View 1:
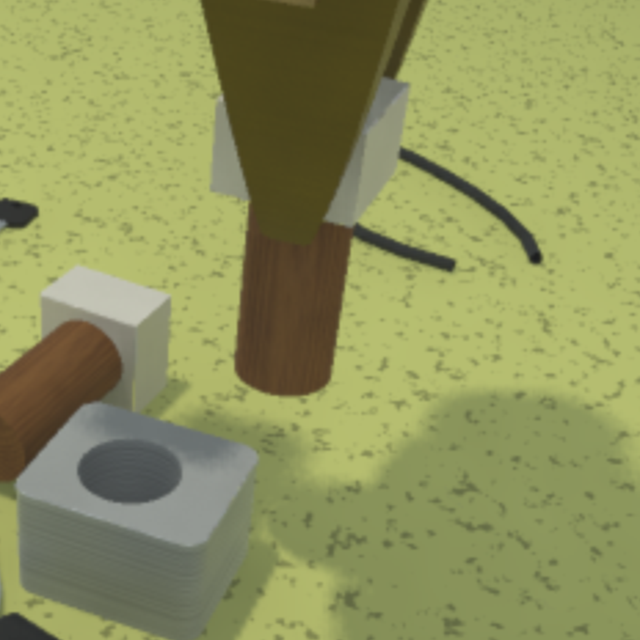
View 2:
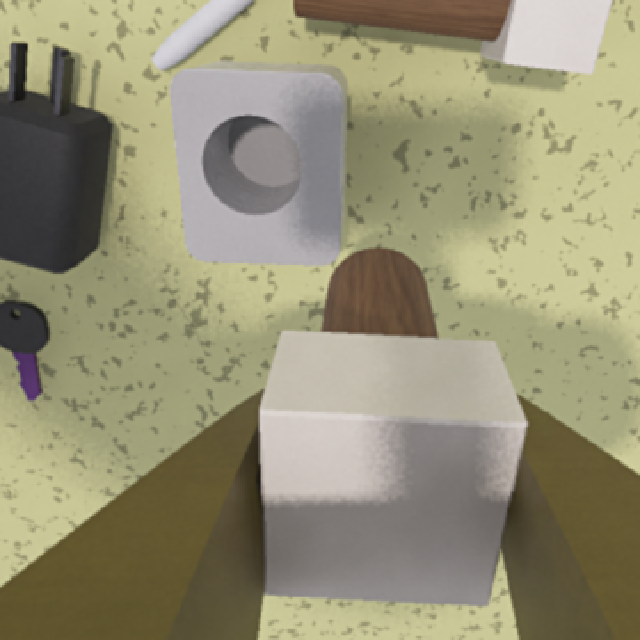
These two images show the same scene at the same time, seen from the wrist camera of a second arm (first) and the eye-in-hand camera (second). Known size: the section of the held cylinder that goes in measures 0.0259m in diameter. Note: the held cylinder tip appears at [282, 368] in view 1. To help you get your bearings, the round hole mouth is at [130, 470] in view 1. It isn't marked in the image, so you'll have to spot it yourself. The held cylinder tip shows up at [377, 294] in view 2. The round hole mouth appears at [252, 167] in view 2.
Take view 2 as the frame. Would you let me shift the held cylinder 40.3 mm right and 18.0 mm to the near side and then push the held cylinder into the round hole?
No. That move goes the wrong way. Shift the held cylinder 40.3 mm left and 18.0 mm to the near side. Then push it straight in.
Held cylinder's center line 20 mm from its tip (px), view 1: [290, 303]
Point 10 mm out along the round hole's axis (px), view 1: [131, 439]
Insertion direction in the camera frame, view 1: [-0.09, 0.80, 0.60]
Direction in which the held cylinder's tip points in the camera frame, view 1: [-0.09, 0.80, 0.60]
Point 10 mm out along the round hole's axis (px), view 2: [245, 175]
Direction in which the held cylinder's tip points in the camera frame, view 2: [0.02, -0.43, 0.90]
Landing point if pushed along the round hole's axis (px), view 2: [376, 266]
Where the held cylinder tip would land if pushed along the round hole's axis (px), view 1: [275, 428]
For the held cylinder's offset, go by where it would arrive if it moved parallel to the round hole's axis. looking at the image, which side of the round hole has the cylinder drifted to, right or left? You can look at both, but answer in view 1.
right
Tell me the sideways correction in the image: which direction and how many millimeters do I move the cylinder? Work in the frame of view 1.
Left, 37.4 mm
